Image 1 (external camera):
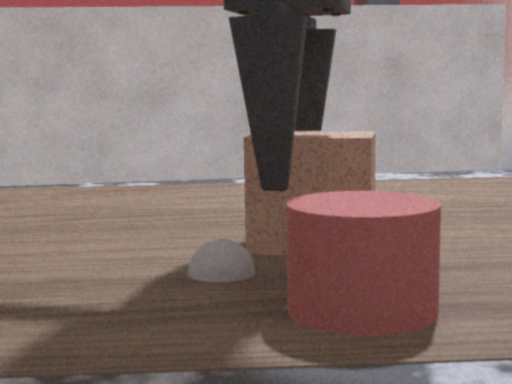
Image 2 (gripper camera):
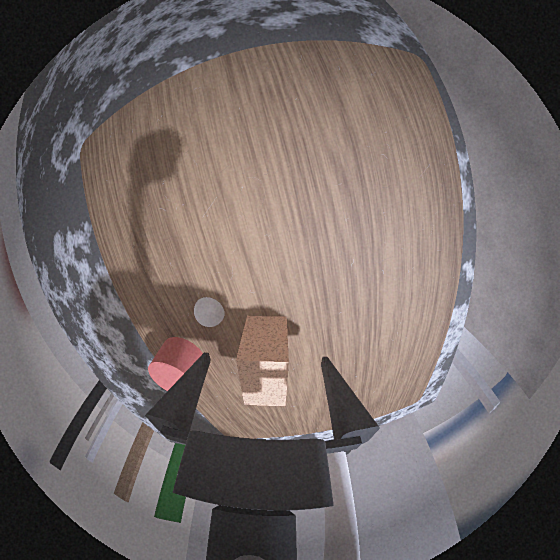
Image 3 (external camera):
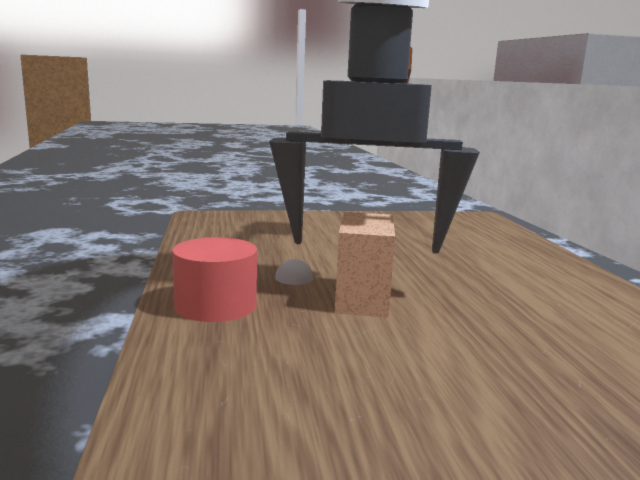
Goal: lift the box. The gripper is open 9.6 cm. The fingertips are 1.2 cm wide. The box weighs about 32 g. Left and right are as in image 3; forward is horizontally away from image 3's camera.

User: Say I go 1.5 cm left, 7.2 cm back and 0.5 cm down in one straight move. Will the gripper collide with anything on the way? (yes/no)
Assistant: no
